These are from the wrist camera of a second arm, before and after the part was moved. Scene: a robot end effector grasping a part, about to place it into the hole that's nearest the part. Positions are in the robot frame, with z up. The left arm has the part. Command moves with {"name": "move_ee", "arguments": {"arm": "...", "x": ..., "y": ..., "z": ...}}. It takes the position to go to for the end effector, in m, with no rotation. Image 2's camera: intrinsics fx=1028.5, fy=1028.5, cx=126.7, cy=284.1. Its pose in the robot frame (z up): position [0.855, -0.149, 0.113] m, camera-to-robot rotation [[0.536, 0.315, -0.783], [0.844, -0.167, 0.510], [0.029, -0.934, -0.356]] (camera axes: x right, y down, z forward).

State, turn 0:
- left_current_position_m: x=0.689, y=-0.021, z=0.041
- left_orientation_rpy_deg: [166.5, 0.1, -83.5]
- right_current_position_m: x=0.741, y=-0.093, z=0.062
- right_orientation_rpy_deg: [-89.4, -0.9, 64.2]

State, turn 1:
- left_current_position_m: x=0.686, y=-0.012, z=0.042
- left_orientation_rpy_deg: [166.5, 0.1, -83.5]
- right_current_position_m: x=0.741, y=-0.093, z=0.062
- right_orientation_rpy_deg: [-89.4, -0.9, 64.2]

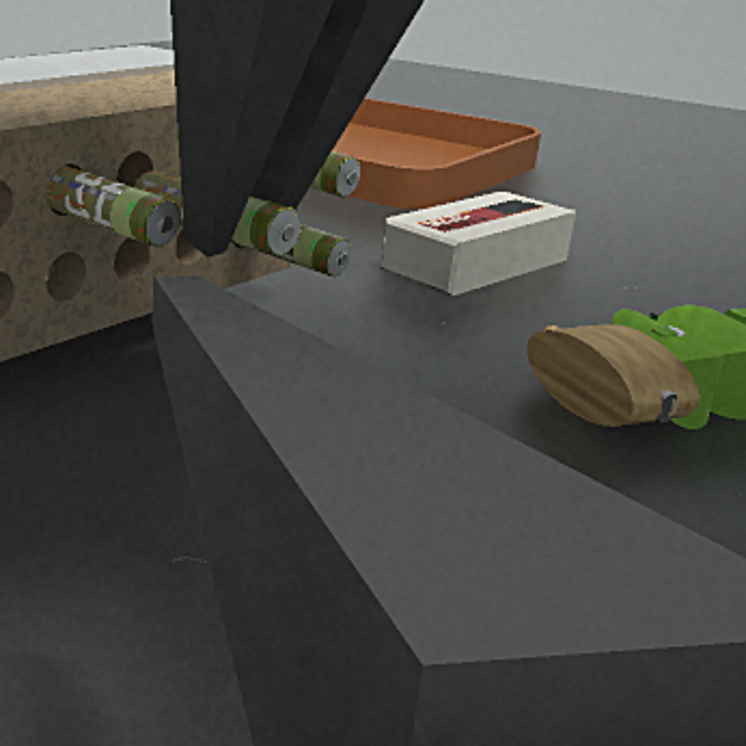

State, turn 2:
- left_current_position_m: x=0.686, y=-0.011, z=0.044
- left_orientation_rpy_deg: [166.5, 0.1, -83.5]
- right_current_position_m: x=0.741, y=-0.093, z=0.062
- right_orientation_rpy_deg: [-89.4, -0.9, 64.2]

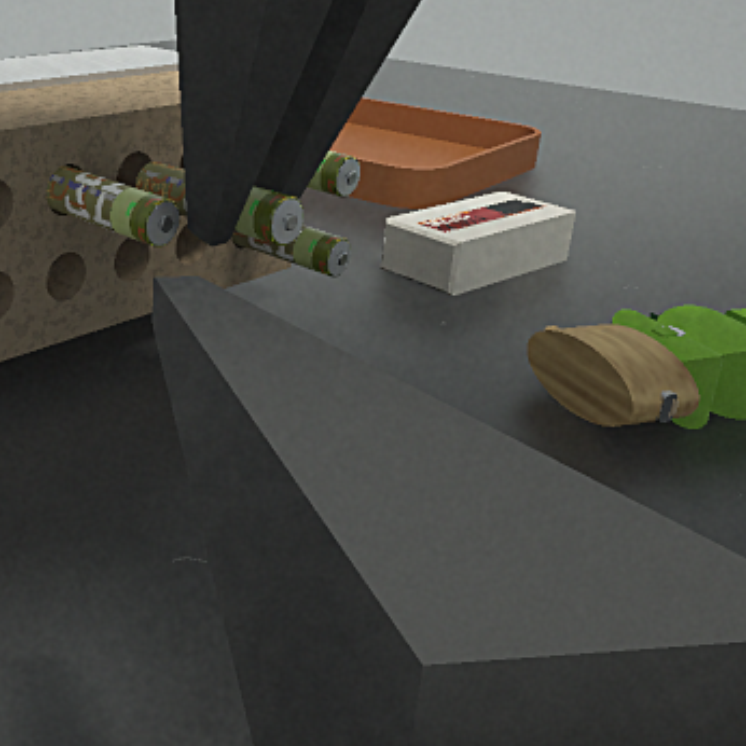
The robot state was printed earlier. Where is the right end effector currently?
x=0.741, y=-0.093, z=0.062
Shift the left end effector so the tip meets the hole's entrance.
{"name": "move_ee", "arguments": {"arm": "left", "x": 0.678, "y": -0.010, "z": 0.044}}
